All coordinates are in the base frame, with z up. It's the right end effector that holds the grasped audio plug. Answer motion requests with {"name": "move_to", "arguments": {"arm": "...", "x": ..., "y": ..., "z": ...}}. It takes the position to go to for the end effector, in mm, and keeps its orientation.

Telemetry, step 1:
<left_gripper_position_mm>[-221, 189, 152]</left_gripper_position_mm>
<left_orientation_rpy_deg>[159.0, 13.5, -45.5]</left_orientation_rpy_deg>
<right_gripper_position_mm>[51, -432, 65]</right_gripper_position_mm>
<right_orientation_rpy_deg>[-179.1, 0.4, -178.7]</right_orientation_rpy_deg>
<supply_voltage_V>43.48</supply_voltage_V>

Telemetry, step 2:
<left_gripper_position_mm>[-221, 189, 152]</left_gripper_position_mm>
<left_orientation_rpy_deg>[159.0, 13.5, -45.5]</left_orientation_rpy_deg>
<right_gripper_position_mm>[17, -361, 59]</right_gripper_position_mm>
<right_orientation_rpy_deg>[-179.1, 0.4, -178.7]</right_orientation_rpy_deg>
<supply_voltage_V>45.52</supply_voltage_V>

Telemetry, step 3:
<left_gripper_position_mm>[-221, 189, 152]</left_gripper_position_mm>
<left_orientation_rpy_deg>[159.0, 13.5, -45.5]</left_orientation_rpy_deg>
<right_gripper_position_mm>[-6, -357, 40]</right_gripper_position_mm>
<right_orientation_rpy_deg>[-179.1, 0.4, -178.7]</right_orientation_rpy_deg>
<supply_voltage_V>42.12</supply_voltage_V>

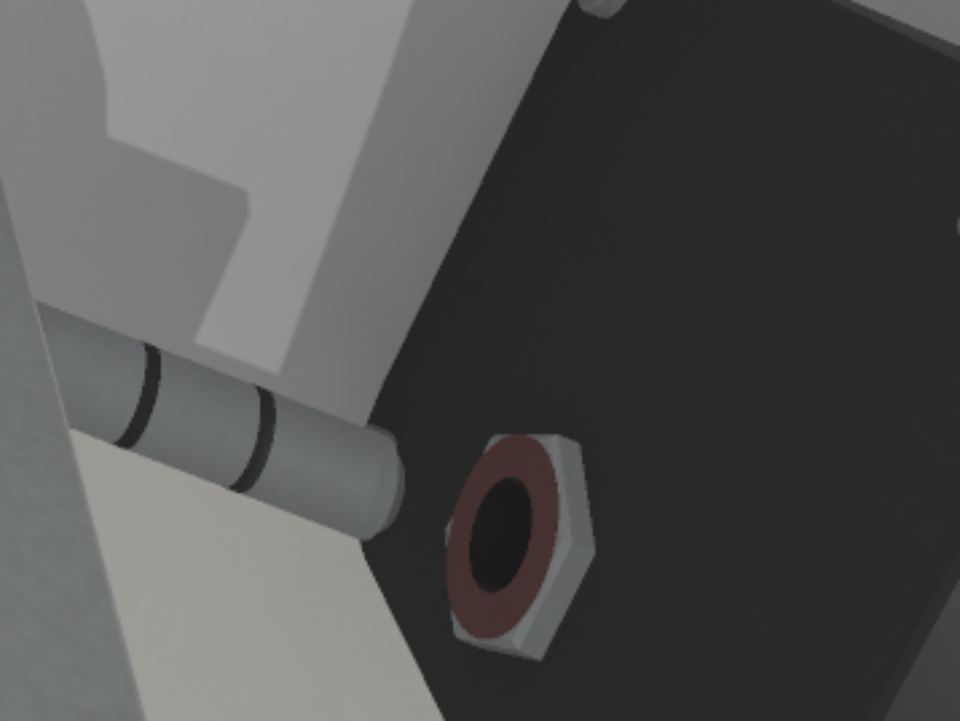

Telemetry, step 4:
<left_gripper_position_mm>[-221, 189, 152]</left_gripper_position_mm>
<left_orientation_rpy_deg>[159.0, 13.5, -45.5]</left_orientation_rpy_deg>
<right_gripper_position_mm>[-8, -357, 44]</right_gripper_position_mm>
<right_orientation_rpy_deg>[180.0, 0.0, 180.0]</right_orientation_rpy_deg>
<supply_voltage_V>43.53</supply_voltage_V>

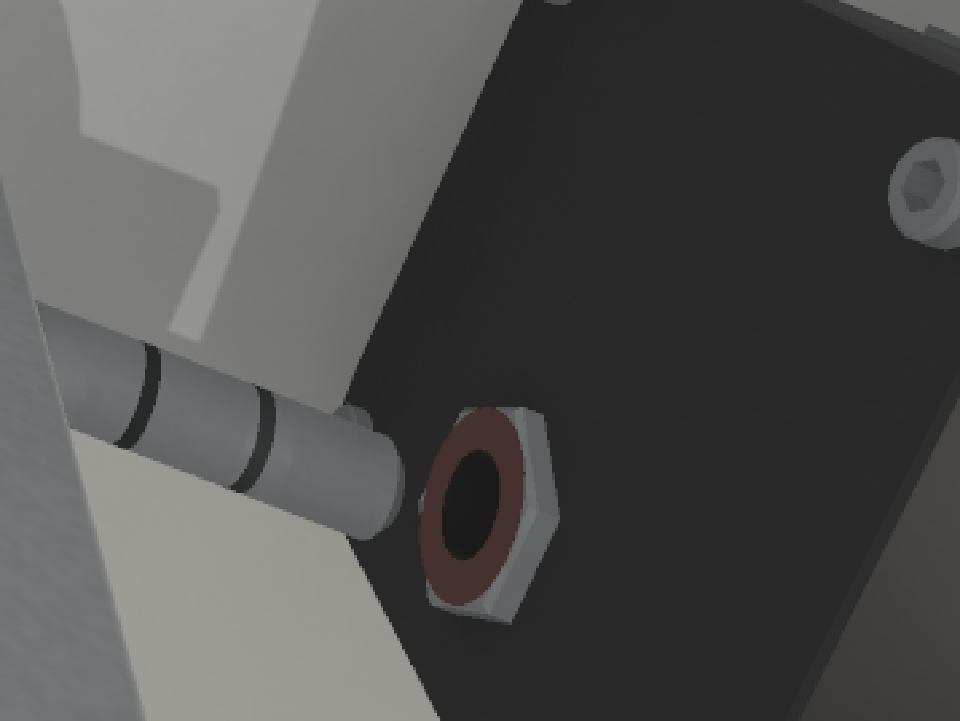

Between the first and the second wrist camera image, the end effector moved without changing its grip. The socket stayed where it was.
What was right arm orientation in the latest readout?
[180.0, 0.0, 180.0]
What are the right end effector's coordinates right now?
[-8, -357, 44]
